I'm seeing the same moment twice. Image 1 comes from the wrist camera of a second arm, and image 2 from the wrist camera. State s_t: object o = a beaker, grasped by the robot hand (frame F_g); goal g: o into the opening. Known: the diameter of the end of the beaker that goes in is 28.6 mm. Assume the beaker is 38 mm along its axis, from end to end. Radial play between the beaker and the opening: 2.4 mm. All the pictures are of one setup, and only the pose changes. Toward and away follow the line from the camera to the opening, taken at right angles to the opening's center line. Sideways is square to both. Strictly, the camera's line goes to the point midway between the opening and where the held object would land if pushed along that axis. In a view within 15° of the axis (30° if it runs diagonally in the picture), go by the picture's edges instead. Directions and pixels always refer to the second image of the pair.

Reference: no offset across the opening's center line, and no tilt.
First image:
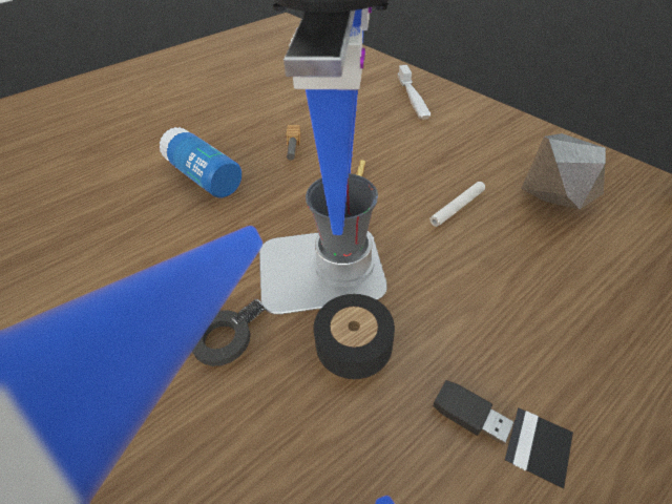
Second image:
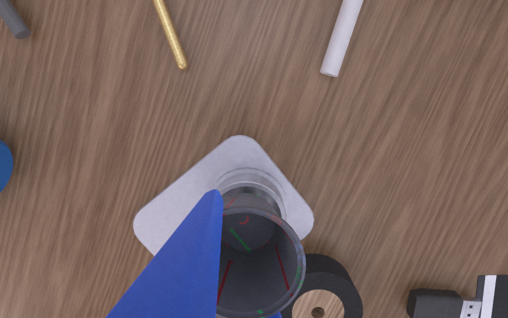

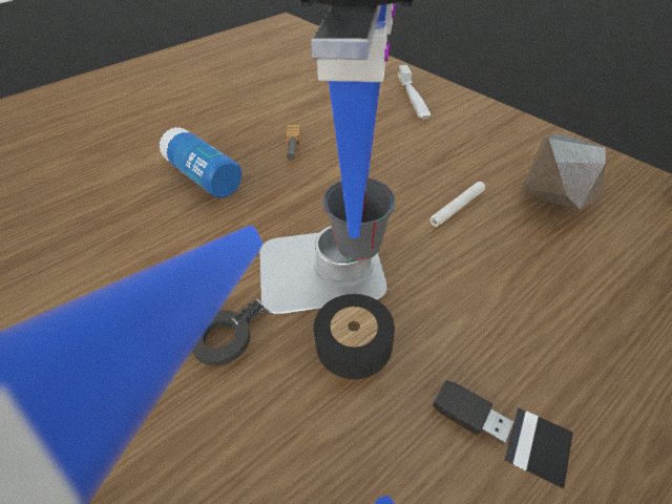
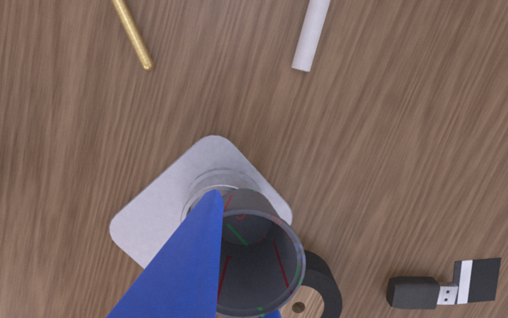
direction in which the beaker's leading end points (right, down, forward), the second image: [-0.04, -0.26, 0.96]

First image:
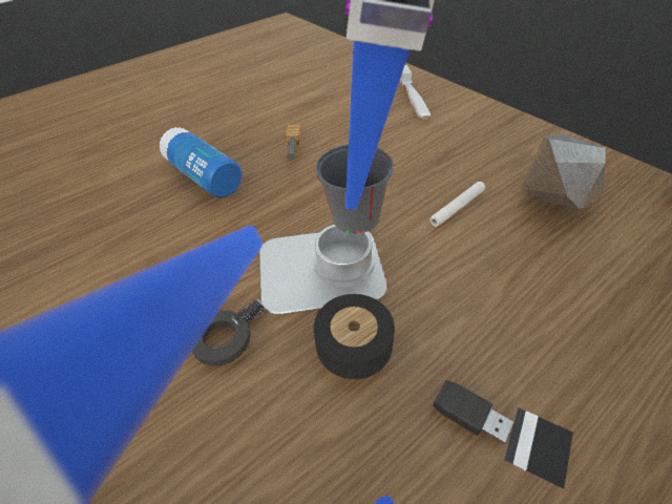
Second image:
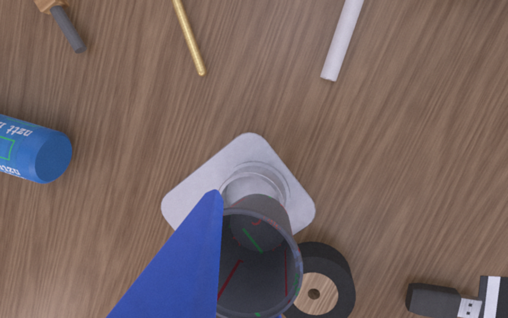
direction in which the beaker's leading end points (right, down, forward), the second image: [0.18, -0.20, 0.96]

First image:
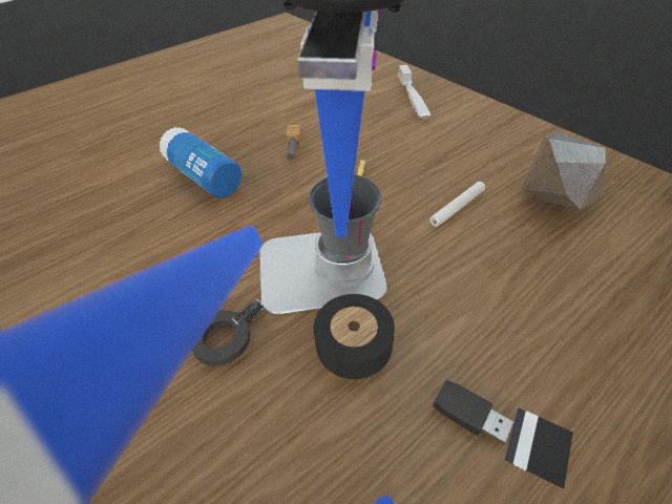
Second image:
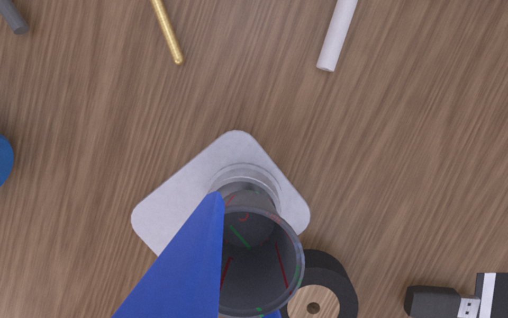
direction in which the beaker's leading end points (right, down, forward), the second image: [0.01, -0.22, 0.98]

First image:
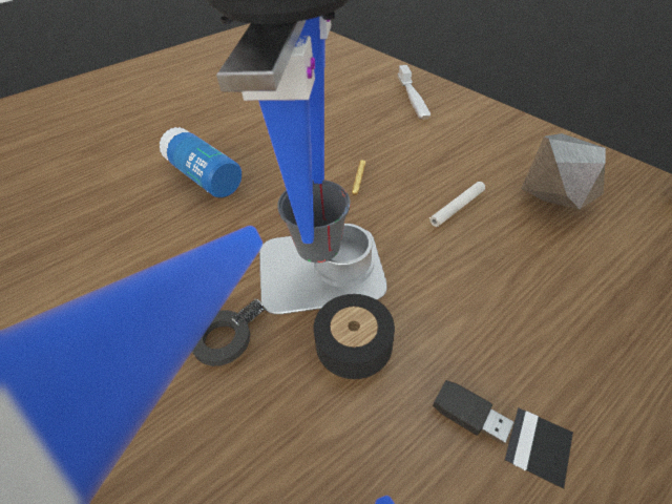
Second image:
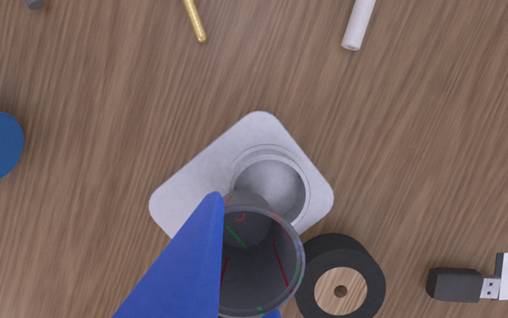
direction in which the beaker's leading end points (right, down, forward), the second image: [-0.04, -0.22, 0.98]
